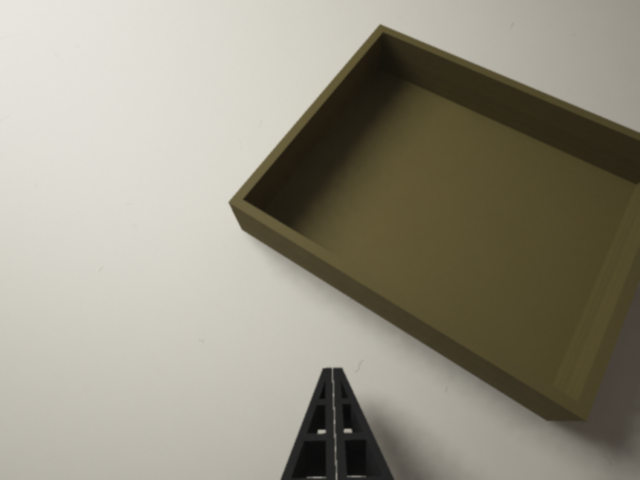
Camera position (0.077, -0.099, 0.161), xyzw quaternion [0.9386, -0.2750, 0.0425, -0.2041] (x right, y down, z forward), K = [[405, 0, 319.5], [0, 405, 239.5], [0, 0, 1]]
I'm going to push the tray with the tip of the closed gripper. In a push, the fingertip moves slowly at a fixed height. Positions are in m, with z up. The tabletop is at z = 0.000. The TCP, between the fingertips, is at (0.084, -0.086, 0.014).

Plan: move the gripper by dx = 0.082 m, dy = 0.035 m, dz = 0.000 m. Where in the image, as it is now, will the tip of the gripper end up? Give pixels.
(452, 187)

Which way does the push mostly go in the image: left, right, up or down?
up

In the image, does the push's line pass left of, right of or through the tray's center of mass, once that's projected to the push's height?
Through it

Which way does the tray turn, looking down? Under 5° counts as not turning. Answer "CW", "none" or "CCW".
none

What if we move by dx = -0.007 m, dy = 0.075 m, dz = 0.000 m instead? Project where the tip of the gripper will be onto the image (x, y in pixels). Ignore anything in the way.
(219, 220)
